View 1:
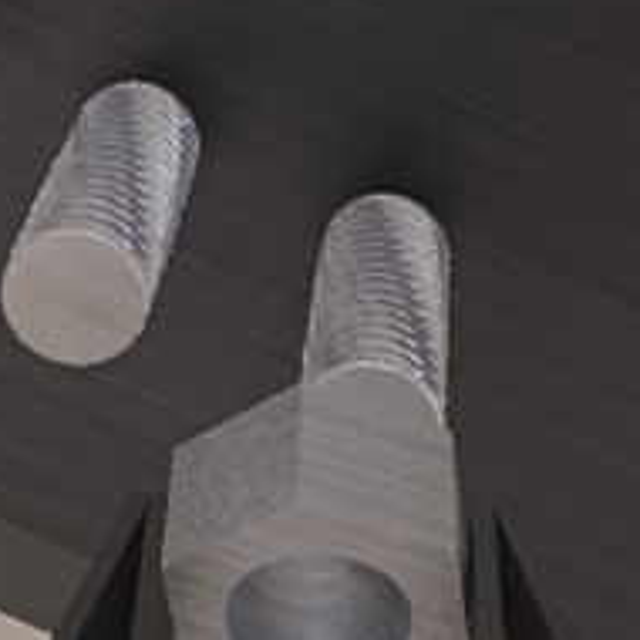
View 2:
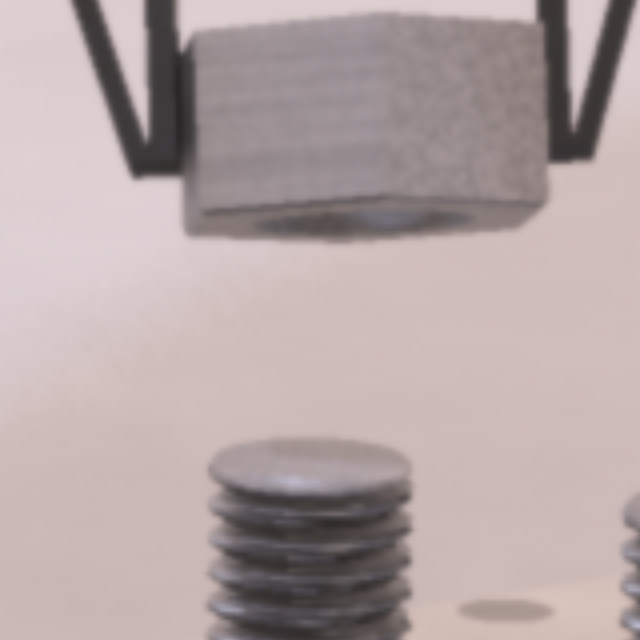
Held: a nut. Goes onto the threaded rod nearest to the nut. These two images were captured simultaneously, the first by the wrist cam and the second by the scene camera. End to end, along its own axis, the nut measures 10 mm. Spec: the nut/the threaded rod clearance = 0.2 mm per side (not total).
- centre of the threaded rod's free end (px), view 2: (311, 458)
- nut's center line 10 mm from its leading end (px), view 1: (318, 615)
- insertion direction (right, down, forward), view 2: [0.00, 0.97, 0.23]
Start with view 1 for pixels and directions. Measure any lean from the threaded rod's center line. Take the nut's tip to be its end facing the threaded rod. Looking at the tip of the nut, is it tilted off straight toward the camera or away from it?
Toward
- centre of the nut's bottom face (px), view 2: (363, 222)
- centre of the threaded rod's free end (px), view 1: (369, 431)
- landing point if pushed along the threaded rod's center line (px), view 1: (334, 386)
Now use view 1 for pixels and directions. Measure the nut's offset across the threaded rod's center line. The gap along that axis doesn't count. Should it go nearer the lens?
No
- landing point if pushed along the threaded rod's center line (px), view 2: (359, 472)
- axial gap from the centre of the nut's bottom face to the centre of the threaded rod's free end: 14.3 mm
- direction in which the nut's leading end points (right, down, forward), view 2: [0.03, 1.00, -0.06]
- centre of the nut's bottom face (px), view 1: (321, 492)
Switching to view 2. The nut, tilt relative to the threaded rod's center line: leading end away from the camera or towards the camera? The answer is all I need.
towards
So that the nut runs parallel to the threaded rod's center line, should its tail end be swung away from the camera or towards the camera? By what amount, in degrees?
towards, 17°
